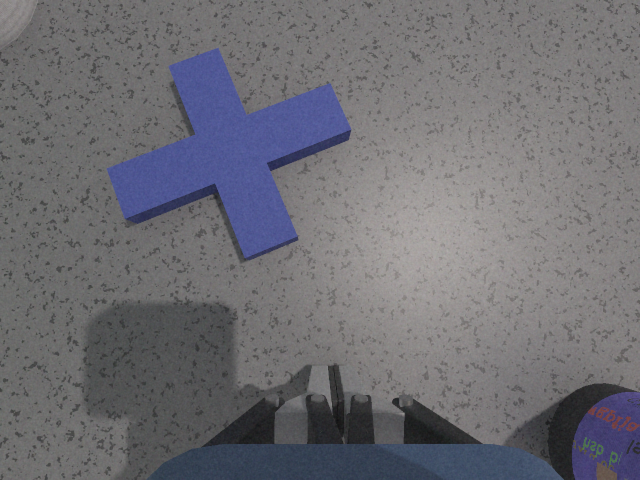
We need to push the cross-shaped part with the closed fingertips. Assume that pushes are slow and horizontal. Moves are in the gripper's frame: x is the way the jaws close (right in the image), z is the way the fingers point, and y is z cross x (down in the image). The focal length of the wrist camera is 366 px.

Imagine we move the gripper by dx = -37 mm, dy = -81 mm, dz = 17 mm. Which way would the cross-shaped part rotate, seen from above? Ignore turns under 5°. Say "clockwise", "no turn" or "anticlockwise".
no turn

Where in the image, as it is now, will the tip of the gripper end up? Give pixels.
(253, 190)

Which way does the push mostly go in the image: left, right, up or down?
up
